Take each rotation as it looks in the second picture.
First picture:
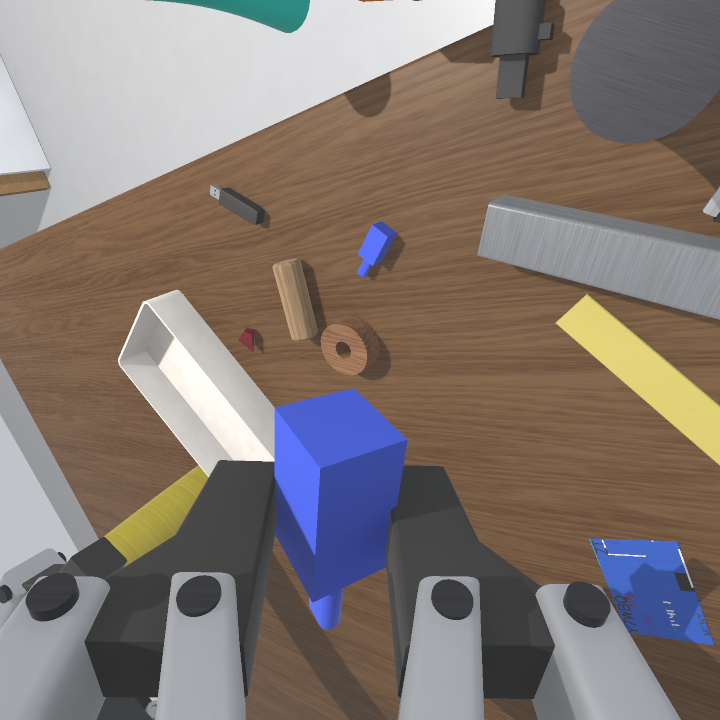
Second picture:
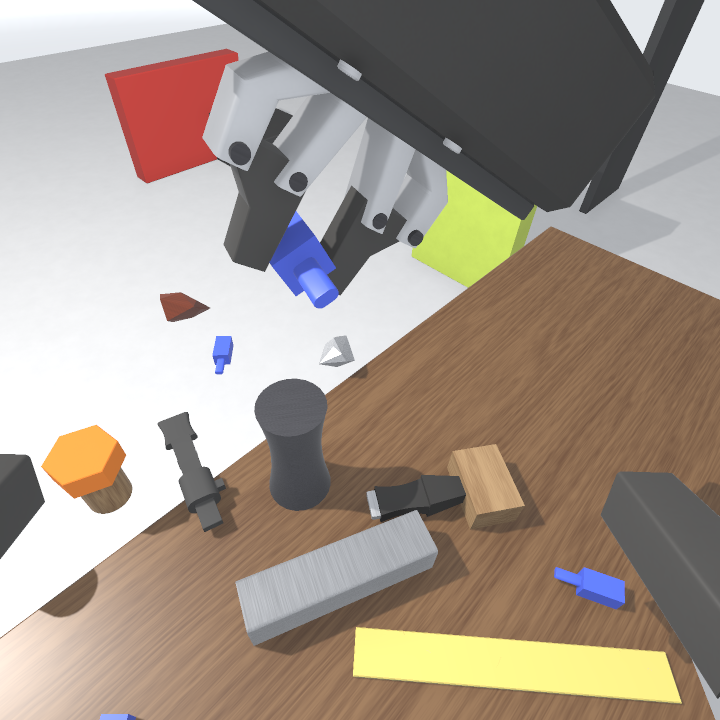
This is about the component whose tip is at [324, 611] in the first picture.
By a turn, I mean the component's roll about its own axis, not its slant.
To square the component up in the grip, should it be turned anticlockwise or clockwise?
anticlockwise
